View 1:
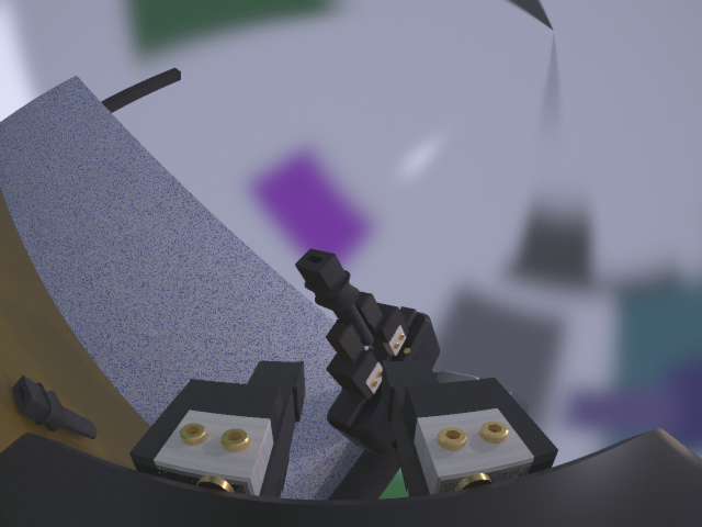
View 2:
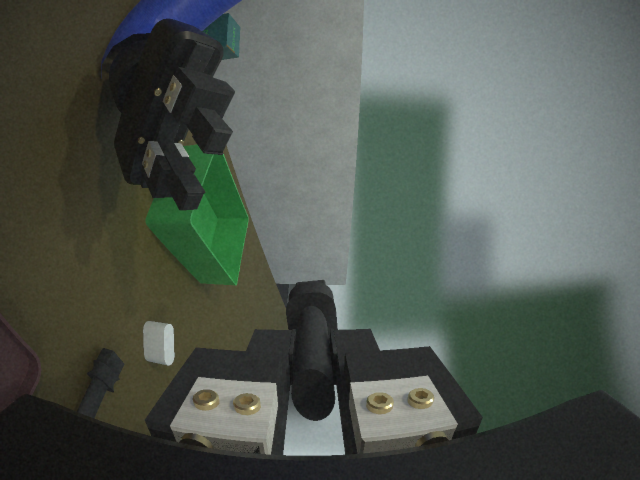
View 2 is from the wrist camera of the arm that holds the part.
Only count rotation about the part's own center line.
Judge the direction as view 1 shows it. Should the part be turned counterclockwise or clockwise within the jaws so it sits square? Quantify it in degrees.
6° counterclockwise
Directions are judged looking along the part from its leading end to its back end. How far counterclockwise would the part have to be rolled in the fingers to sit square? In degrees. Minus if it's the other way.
+6
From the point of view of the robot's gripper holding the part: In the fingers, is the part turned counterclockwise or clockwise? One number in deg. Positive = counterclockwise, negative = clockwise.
+6
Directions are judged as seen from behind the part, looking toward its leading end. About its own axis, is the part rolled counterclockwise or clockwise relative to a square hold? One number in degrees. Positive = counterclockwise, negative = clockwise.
+6
